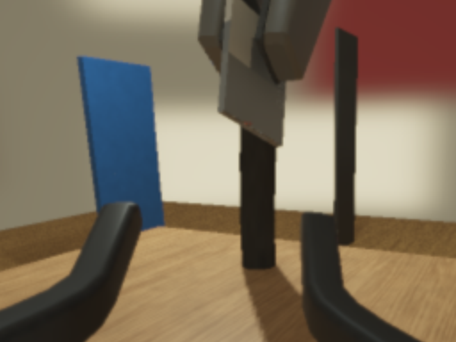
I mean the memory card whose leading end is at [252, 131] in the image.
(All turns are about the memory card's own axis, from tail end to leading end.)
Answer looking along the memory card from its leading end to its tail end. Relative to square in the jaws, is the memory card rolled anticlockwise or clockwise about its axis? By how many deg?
19 degrees anticlockwise
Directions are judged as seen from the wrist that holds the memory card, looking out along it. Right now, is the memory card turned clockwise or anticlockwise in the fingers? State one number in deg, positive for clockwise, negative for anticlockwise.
19
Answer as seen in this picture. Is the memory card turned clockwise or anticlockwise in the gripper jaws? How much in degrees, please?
19 degrees anticlockwise
